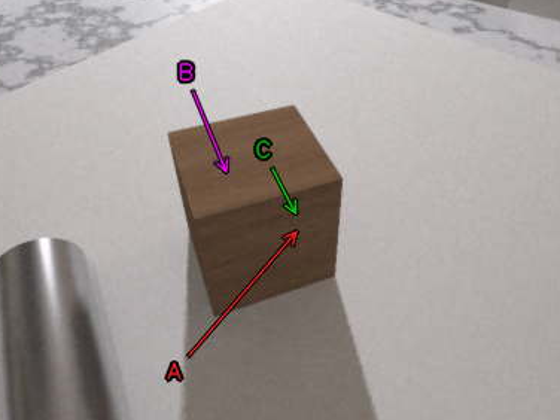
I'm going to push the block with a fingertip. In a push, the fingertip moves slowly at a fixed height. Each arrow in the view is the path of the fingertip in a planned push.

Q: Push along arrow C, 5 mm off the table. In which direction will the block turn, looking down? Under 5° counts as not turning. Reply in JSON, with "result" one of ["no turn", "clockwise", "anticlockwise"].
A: {"result": "clockwise"}
